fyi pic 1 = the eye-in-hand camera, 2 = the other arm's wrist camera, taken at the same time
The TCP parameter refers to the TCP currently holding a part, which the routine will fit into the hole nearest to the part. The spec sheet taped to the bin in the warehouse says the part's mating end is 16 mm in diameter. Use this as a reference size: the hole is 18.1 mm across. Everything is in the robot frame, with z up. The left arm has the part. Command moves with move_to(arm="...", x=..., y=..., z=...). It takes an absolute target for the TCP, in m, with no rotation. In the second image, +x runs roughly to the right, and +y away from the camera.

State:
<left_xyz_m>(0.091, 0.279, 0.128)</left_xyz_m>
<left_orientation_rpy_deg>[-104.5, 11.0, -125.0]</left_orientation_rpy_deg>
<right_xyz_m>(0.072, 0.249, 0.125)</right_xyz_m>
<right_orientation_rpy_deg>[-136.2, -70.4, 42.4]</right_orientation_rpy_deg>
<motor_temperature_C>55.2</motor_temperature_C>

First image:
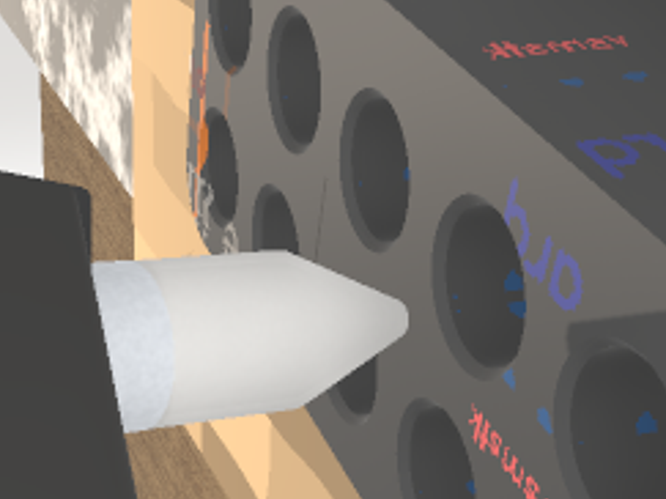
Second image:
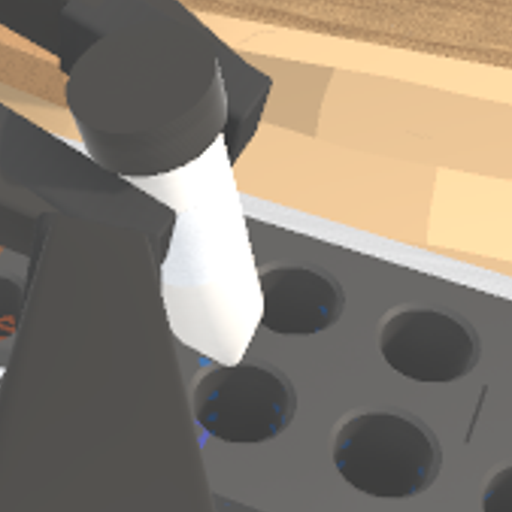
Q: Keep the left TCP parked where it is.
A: move_to(arm="left", x=0.091, y=0.279, z=0.128)
